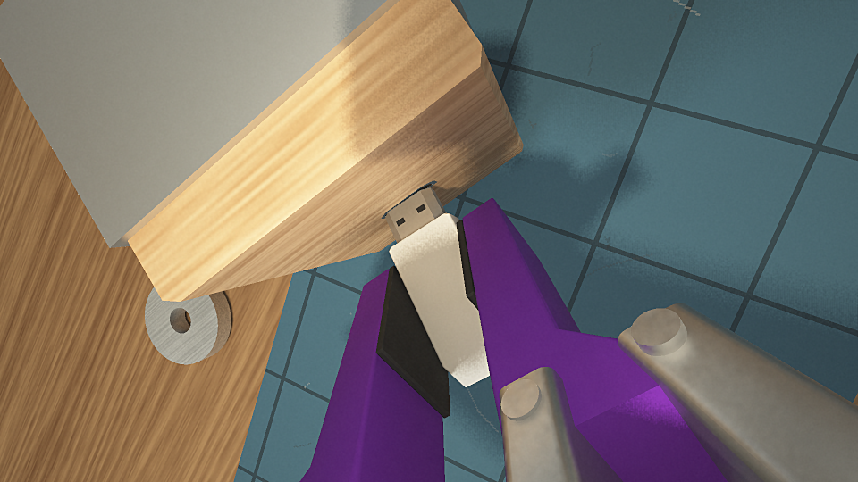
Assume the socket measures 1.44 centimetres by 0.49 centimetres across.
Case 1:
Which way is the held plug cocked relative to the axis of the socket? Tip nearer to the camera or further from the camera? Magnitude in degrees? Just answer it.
13° further
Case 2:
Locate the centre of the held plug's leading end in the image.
(407, 202)
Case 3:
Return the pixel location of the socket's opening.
(407, 199)
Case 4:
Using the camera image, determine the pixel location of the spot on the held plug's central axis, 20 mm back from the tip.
(442, 272)
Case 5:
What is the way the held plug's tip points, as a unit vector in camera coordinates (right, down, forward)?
[-0.43, -0.85, 0.30]
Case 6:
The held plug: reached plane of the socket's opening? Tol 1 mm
yes
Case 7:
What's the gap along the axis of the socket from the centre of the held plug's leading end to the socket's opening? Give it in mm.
0.8 mm
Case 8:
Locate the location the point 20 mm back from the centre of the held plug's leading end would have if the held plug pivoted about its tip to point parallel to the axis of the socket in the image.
(451, 269)
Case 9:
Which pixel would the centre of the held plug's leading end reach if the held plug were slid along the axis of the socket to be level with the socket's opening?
(405, 199)
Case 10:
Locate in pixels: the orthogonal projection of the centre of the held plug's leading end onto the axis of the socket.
(409, 202)
